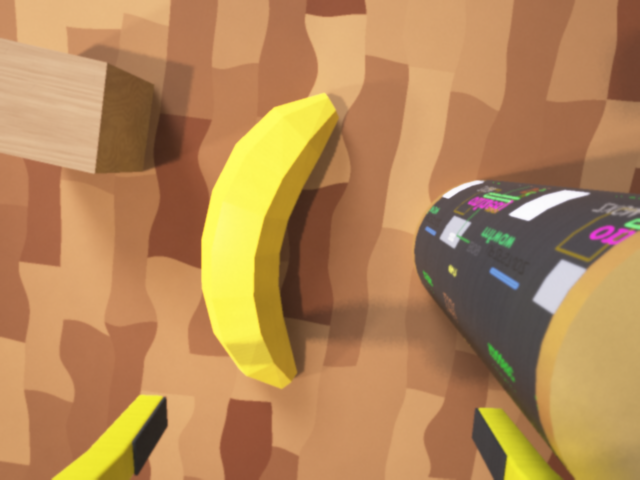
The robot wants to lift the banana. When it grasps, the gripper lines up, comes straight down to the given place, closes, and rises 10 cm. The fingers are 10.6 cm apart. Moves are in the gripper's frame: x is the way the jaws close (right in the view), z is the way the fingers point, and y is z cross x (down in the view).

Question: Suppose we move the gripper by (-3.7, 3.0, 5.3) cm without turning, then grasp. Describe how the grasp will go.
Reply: The fingers miss it, and close on air.

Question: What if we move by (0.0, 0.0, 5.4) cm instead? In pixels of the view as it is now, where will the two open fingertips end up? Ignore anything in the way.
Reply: (212, 342) and (431, 349)

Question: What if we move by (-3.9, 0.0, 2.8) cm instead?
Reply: (102, 366) and (354, 375)

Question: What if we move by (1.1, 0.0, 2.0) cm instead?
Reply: (214, 380) and (481, 390)

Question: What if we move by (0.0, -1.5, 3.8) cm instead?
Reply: (200, 327) and (444, 336)
